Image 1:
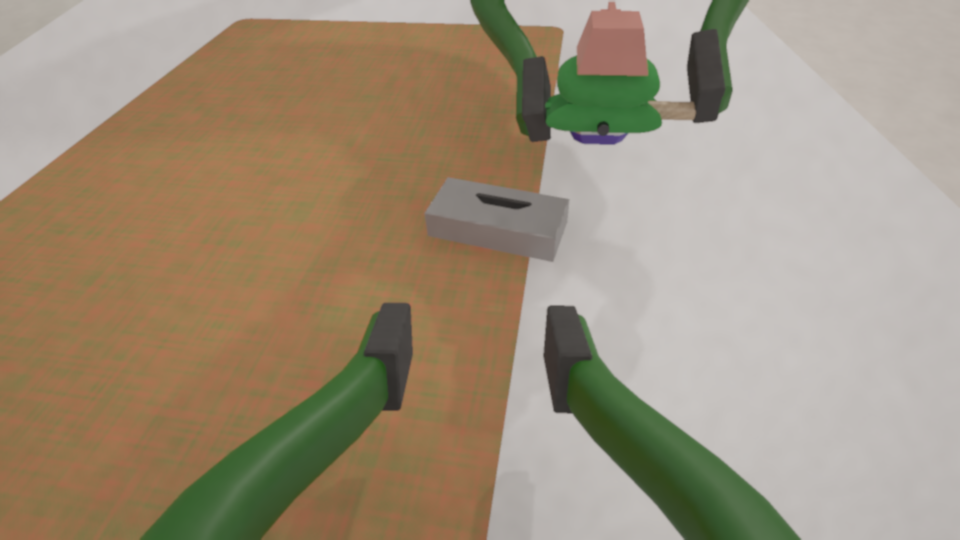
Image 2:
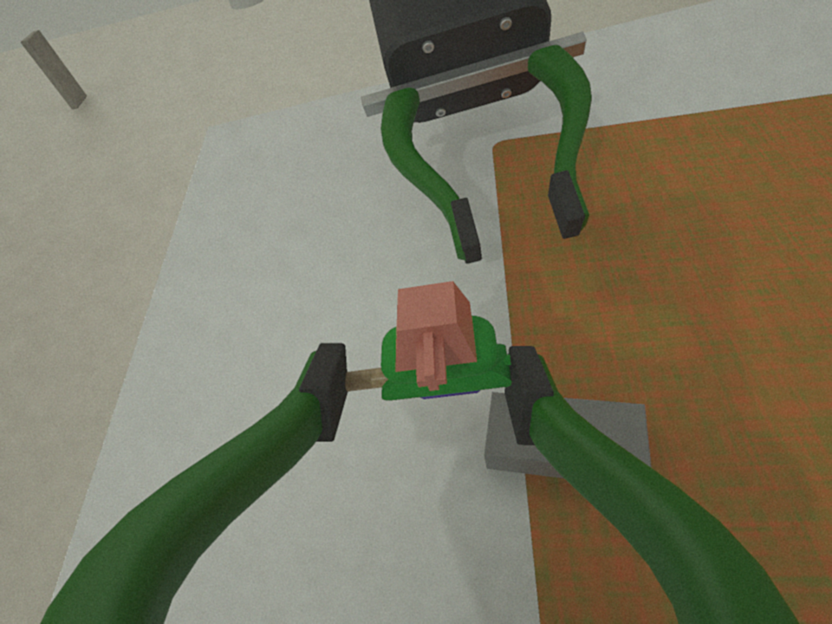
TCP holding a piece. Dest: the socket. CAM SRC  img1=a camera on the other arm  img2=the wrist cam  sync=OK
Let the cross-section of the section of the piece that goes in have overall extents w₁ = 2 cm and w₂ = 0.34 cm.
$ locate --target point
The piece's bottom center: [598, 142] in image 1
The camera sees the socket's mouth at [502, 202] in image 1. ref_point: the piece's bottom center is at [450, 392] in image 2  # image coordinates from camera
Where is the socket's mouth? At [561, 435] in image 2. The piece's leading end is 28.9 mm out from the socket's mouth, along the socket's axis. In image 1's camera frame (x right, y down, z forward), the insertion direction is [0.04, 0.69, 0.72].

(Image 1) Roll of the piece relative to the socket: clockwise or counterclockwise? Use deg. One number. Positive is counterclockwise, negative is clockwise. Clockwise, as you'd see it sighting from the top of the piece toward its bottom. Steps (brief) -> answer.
Across its bottom, its midline runs from [574, 141] to [622, 143]
Matched to the socket, that would run from [574, 138] to [621, 146]
So it's rolled about 13° counterclockwise
Final answer: +13

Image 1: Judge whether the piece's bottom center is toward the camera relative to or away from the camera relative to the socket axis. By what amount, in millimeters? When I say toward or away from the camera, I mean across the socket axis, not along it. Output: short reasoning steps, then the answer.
Image 1: bottom at [598, 142], socket at [502, 202]
Image 2: bottom at [450, 392], socket at [561, 435]
Let g be the gap along the axis, d the offset away from image 1's camera, and s the offset to the right in image 1
s ≈ 32.1 mm
In image 1 it looks 18.9 mm out along the axis: 0.78 g + 0.62 d - 0.07 s = 18.9
In image 2 it looks 7.1 mm out along the axis: 0.43 g - 0.87 d - 0.24 s = 7.1
Solving: g = 29.2 mm, d = -2.6 mm
Final answer: 2.6 mm toward
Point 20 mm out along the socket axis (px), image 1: [501, 157]
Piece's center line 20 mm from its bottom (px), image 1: [606, 84]
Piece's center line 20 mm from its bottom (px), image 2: [439, 352]
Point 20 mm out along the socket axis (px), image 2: [564, 404]
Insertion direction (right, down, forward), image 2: [0.17, 0.64, 0.75]
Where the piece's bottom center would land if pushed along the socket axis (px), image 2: [462, 436]
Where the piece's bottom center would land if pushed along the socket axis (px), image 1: [588, 210]
